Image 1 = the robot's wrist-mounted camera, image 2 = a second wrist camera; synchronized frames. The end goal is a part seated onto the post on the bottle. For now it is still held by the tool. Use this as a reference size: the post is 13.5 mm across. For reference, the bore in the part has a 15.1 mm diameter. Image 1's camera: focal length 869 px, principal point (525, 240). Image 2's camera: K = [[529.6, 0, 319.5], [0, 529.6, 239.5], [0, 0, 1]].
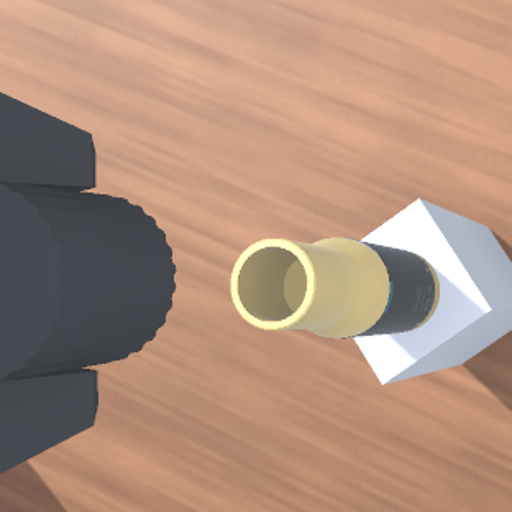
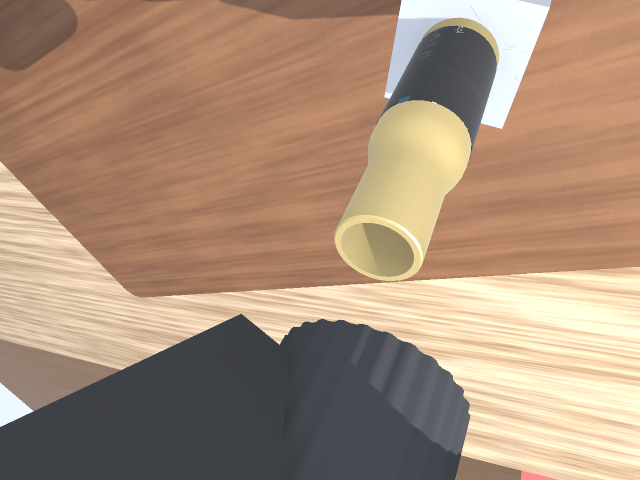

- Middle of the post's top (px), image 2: (376, 250)
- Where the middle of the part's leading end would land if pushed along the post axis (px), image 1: (209, 284)
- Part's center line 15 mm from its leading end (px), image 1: (4, 281)
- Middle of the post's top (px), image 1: (271, 284)
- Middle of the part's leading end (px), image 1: (99, 278)
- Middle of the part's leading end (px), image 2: (370, 385)
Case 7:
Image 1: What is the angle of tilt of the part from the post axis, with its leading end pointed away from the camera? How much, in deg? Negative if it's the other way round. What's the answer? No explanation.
0
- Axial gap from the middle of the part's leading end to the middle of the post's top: 24.8 mm
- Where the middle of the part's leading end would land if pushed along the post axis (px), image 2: (426, 224)
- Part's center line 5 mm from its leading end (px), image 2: (352, 428)
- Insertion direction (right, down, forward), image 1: [0.18, 0.07, 0.98]
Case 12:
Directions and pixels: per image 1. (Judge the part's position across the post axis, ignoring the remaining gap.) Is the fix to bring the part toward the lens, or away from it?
Toward the lens, 10.0 mm.
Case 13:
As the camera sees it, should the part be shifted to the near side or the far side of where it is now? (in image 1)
the near side
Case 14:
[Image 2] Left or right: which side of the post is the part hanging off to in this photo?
right
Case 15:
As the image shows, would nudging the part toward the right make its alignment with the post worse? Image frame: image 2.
Yes
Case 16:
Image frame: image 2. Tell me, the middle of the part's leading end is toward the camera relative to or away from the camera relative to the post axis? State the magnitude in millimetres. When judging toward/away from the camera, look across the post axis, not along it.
Toward, 8.7 mm
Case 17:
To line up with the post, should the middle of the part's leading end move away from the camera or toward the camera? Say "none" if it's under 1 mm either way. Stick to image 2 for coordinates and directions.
Away
